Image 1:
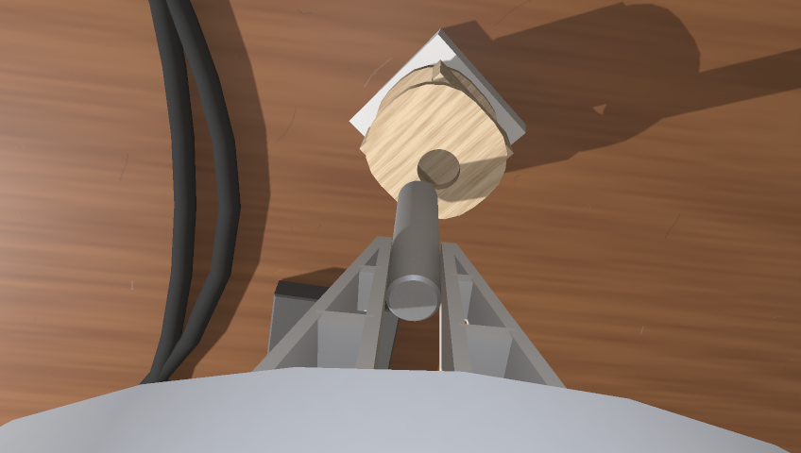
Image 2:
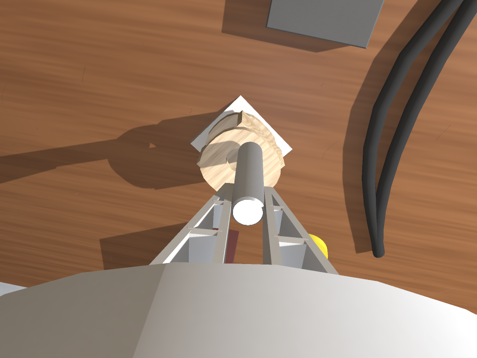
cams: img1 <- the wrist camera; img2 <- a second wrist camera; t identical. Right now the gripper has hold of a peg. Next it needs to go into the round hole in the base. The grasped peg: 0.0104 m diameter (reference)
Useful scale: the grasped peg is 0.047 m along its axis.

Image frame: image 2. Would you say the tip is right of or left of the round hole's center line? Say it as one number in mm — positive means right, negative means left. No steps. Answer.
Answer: 5.1
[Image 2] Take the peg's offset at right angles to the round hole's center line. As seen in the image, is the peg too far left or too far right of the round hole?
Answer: Too far right
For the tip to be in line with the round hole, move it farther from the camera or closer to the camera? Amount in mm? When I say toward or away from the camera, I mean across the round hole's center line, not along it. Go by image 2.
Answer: 6.2 mm farther
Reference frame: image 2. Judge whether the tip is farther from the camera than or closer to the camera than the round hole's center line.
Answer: closer
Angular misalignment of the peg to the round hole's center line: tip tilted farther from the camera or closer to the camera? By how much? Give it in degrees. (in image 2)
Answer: 0.1° farther
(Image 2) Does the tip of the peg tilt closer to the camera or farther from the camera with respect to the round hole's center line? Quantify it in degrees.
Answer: 0.1° farther
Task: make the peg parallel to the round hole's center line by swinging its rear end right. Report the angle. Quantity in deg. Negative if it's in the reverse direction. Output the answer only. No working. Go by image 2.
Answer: 1.3
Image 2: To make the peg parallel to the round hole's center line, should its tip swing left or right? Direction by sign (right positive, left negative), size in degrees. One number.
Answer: -1.3
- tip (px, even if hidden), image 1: x=417, y=198
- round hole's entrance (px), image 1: x=438, y=169
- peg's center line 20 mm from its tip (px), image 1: x=416, y=233
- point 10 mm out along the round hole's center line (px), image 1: x=438, y=183
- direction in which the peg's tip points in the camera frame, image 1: [0.05, -0.45, 0.89]
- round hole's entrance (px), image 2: x=238, y=160
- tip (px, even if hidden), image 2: x=250, y=152
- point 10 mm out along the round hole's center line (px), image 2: x=237, y=169
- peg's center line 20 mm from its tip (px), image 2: x=249, y=173
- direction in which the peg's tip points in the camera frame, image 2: [0.05, -0.45, 0.89]
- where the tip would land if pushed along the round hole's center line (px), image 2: x=250, y=147
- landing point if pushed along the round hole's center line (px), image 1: x=418, y=190
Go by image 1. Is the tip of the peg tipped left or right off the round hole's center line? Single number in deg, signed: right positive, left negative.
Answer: -1.3
